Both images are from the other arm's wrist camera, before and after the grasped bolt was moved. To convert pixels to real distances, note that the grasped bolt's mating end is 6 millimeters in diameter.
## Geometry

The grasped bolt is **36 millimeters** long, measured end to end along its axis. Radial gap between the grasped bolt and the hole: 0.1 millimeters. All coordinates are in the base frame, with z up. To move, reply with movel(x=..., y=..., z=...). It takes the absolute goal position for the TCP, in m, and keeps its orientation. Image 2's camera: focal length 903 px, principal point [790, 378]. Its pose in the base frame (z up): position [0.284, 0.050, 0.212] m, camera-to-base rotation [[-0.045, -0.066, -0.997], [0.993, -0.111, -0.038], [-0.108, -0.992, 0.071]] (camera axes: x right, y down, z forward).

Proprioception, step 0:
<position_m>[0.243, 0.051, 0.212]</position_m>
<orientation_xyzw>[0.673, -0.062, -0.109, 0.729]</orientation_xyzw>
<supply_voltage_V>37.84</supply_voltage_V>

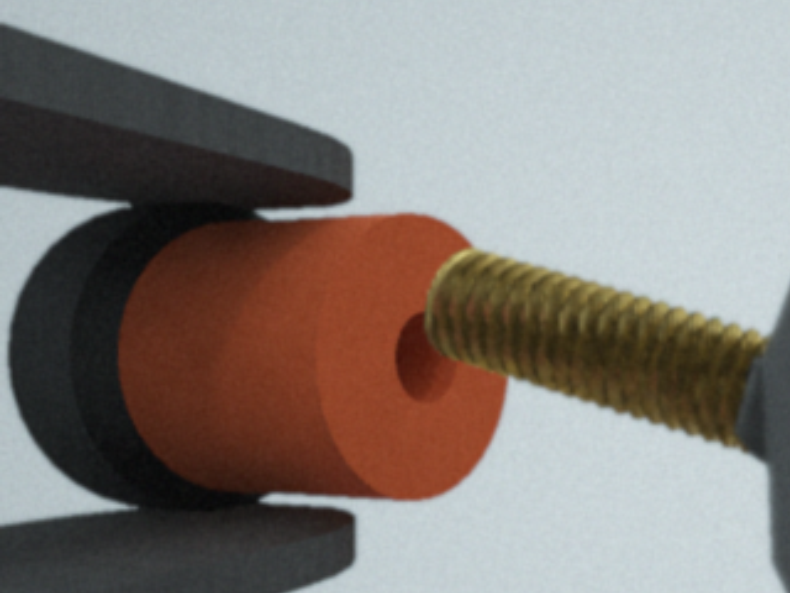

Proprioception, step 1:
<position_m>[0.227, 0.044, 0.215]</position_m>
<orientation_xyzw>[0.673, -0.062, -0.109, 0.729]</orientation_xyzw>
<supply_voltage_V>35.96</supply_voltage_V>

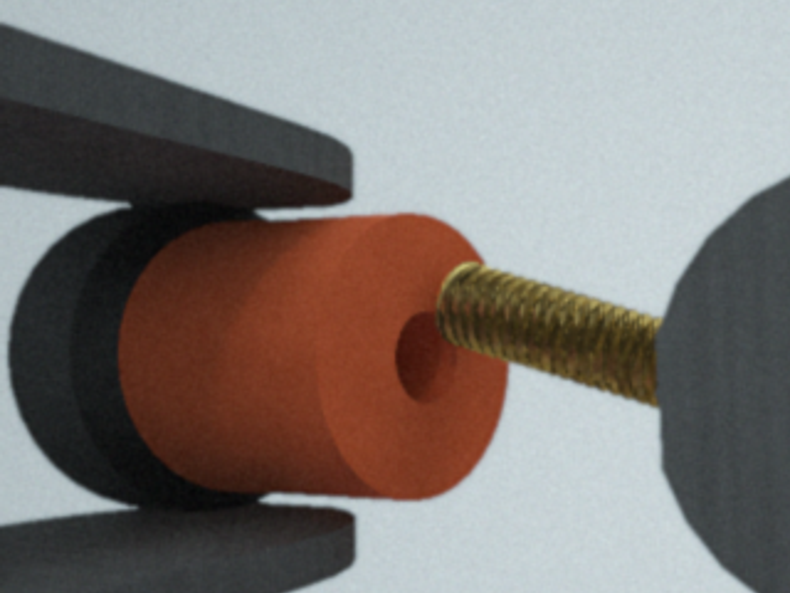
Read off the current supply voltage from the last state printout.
35.96 V
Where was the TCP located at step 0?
[0.243, 0.051, 0.212]
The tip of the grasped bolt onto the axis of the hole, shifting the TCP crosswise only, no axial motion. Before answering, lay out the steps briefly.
Now at [0.227, 0.044, 0.215]
Move by [0.002, -0.001, -0.004]
x: 0.227 + 0.002 = 0.229
y: 0.044 - 0.001 = 0.043
z: 0.215 - 0.004 = 0.211
Answer: movel(x=0.229, y=0.043, z=0.211)
